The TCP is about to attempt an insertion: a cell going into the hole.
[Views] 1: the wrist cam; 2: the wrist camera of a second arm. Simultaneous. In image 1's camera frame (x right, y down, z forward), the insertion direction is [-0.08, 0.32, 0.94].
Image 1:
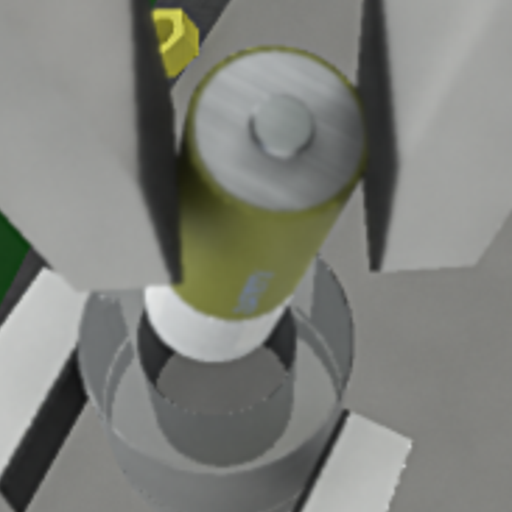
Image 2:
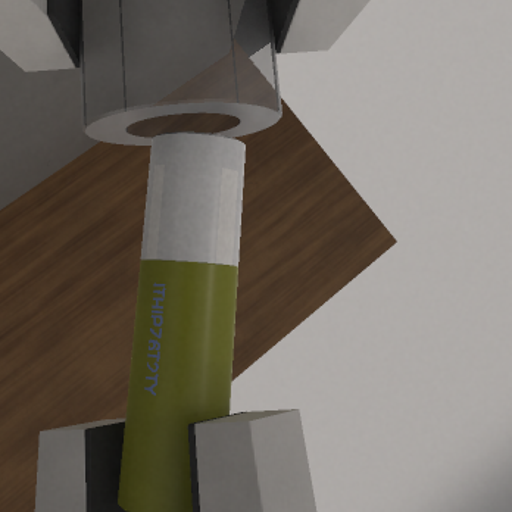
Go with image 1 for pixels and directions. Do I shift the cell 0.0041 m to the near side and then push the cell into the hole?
Not yet. Tilt the cell's tail end 7° left and 5° to the far side, pivoting on its tip. Then make that move, and push it straight in.
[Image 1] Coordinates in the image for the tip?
(213, 297)
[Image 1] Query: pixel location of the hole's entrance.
(217, 338)
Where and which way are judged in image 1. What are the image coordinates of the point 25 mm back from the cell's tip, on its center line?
(240, 228)
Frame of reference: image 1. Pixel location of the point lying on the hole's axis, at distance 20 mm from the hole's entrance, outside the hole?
(210, 276)
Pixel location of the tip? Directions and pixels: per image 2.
(198, 140)
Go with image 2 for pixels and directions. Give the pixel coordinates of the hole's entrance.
(183, 126)
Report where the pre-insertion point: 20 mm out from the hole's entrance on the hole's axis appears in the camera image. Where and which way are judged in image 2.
(193, 264)
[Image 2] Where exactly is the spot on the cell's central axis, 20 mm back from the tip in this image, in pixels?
(188, 276)
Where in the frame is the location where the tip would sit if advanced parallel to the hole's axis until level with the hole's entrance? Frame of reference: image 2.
(198, 129)
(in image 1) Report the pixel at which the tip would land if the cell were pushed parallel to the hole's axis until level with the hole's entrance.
(213, 302)
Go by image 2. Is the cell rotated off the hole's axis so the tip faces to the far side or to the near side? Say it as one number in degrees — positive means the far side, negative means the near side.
0
